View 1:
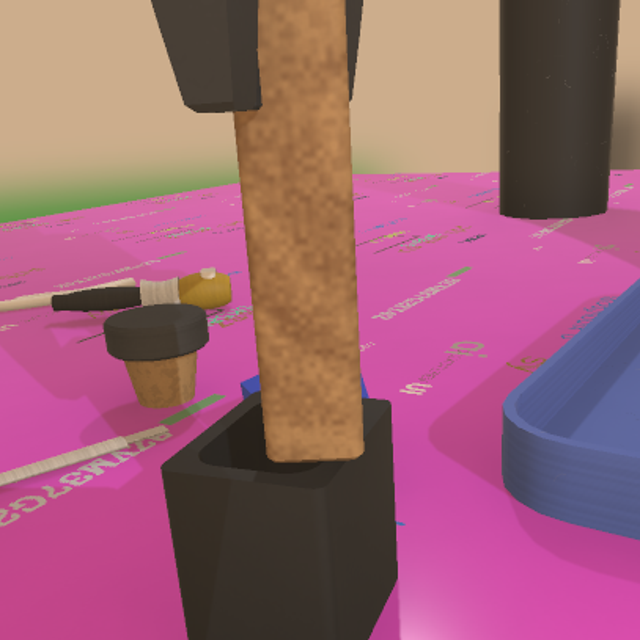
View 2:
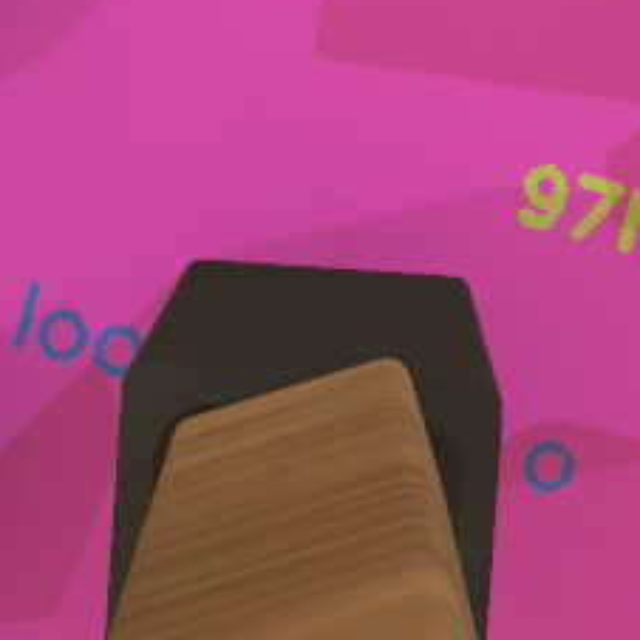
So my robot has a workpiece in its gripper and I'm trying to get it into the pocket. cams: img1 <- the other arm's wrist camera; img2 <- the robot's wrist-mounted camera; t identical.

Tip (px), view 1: x=317, y=431
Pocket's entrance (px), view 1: x=284, y=431
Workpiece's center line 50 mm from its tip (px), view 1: x=292, y=72
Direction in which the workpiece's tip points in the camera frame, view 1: [0.05, 0.92, 0.38]
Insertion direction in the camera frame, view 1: [0.06, 0.94, 0.34]
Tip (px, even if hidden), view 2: x=308, y=463
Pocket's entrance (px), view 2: x=304, y=523
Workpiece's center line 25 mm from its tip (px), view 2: x=303, y=622
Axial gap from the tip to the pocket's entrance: 0.06 cm
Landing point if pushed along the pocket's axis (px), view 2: x=308, y=459
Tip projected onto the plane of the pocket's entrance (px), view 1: x=317, y=435
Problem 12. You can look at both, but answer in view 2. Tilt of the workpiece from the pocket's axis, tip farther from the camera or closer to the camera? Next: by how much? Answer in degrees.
Farther, 2 degrees
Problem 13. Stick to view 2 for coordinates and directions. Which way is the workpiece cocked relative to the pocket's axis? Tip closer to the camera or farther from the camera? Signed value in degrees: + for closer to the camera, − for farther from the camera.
-2
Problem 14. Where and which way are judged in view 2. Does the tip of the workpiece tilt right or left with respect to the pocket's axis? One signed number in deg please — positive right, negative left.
-2
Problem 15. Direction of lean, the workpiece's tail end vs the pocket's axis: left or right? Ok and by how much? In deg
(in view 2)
Right, 2 degrees
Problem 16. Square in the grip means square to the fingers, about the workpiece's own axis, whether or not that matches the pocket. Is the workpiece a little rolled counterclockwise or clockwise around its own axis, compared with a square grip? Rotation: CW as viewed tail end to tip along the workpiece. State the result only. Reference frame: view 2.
Counterclockwise
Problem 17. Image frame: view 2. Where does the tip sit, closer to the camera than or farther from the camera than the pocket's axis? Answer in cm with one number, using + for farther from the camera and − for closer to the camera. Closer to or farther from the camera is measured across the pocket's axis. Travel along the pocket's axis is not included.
-0.54
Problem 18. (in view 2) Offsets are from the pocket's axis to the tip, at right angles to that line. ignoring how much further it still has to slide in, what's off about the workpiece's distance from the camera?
it's too close
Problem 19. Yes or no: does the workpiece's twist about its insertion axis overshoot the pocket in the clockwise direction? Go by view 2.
No
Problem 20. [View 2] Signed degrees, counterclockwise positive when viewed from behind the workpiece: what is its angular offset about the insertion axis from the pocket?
+20
